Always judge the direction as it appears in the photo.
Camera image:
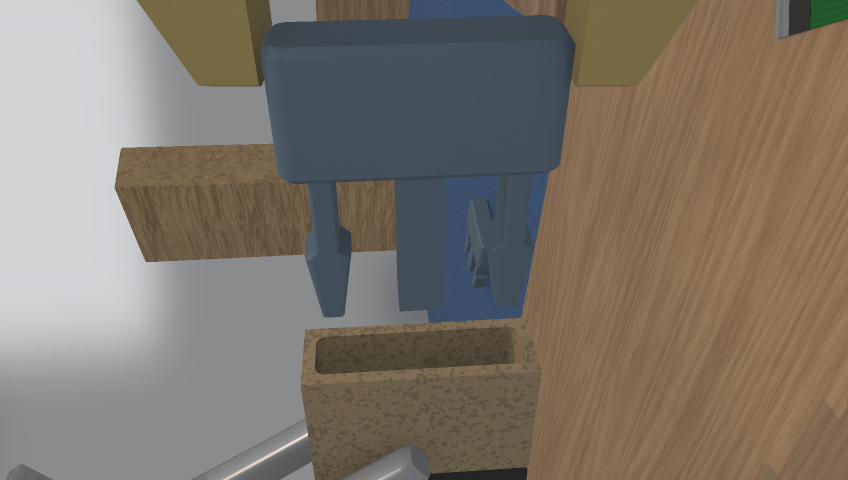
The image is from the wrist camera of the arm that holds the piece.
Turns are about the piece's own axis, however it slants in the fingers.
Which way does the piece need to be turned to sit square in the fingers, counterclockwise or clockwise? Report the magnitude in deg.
Clockwise, 4 degrees
